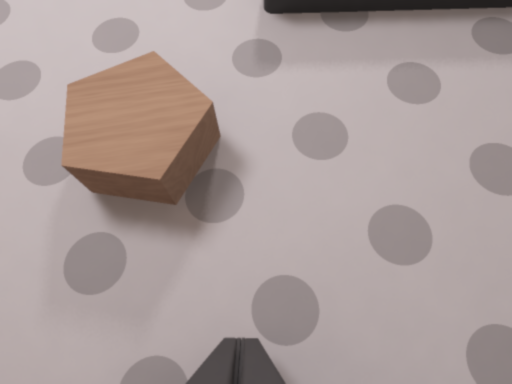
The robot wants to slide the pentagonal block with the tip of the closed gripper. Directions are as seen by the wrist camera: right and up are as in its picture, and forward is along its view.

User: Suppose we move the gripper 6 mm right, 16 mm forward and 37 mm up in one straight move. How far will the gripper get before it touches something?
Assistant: All the way

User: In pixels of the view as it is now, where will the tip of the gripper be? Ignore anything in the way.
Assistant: [258, 233]

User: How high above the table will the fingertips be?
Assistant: 9 mm

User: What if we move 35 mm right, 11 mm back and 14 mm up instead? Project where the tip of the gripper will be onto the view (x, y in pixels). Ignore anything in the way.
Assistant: [350, 313]
